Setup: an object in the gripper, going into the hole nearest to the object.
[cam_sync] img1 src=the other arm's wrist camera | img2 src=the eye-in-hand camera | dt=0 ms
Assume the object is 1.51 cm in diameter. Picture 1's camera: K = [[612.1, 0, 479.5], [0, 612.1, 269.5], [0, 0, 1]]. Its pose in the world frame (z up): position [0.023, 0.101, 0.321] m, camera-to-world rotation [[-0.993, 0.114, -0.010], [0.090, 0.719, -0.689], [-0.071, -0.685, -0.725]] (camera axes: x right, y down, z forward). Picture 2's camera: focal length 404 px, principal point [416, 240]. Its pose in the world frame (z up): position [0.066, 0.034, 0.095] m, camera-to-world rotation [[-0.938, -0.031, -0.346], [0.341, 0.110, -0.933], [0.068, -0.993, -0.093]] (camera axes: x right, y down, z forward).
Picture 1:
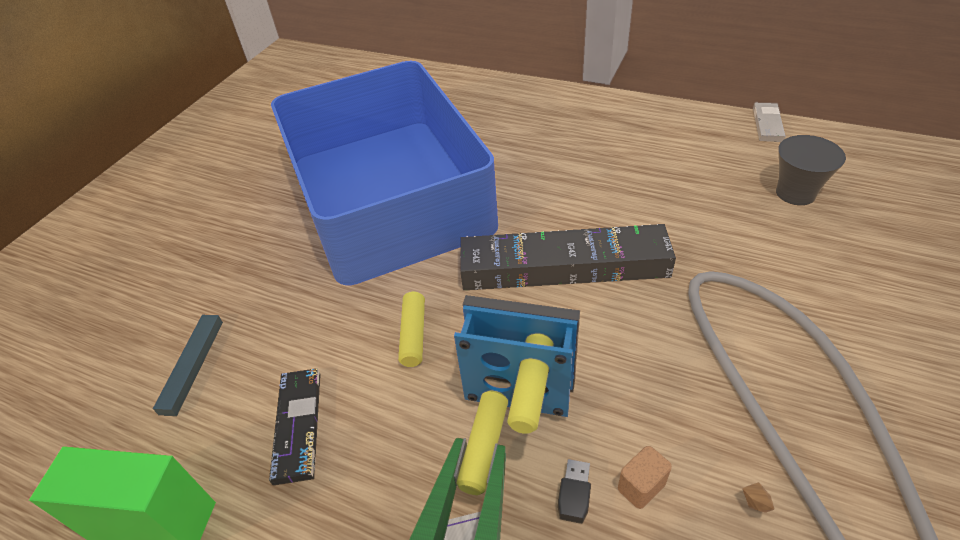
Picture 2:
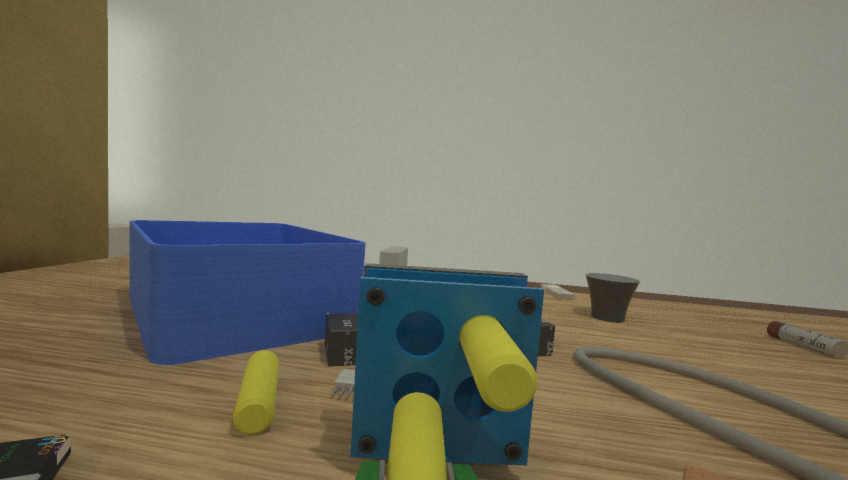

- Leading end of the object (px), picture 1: [495, 396]
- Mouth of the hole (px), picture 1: [497, 383]
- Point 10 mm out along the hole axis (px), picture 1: [493, 398]
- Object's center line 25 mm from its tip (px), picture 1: [484, 437]
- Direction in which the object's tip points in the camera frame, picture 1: [0.26, -0.75, 0.61]
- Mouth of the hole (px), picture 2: [416, 395]
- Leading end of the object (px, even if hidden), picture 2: [417, 411]
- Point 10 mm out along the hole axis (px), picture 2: [417, 410]
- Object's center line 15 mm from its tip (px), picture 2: [417, 441]
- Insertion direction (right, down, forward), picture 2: [-0.03, -0.09, 1.00]
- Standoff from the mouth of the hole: 7 mm
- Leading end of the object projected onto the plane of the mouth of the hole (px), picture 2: [417, 401]
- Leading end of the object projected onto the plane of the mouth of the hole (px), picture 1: [498, 385]
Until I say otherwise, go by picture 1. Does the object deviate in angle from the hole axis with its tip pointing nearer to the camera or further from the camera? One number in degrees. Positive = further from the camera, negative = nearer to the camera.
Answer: -3
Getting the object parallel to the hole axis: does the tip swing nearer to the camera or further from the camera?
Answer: Further
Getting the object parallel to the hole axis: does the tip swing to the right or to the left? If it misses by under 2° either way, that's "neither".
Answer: neither
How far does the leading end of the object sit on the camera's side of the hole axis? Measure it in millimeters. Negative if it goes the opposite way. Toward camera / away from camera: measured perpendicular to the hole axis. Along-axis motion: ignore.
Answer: -2
